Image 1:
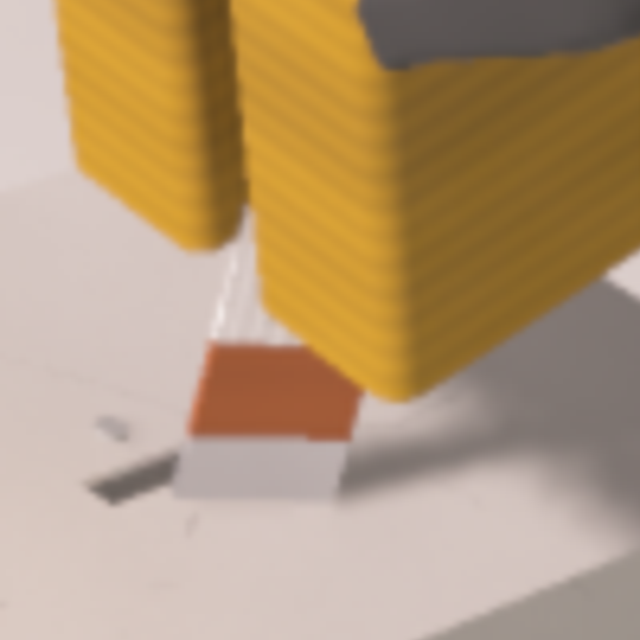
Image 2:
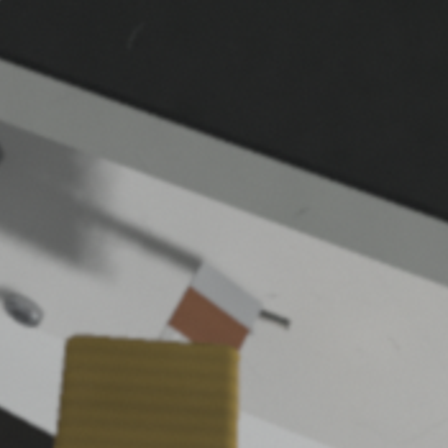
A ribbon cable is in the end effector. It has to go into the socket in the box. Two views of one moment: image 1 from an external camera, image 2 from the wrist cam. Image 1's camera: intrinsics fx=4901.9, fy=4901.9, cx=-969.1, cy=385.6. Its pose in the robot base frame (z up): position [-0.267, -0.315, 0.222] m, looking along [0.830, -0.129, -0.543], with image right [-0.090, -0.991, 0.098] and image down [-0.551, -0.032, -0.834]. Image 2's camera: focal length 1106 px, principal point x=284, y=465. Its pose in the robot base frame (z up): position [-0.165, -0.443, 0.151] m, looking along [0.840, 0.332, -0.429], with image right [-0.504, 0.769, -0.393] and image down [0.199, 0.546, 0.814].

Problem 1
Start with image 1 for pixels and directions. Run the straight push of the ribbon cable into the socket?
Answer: No. Twist the ribbon cable 29° anticlockwise, as seen from its back end. Move the ribbon cable 5 mm to the left and 1 mm further from the camera. Then slide it straight in.

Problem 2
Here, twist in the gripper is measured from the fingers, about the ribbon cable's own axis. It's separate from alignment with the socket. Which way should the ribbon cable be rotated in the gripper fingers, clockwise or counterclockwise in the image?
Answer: Counterclockwise

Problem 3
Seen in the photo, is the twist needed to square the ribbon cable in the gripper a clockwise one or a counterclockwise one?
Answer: It's a counterclockwise twist.
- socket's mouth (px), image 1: x=163, y=468
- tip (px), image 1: x=251, y=495
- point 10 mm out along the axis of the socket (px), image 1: x=205, y=315
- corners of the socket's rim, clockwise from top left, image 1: x=86, y=483, x=214, y=436, x=240, y=454, x=112, y=502
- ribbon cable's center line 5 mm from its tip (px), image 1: x=272, y=419
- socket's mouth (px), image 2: x=249, y=310
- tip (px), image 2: x=232, y=283
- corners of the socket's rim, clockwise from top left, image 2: x=212, y=291, x=288, y=320, x=287, y=329, x=212, y=300
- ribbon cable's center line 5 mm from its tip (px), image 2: x=215, y=315
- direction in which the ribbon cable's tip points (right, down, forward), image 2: [0.39, -0.82, 0.43]
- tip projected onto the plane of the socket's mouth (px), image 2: x=233, y=282
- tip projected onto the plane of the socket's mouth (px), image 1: x=250, y=498
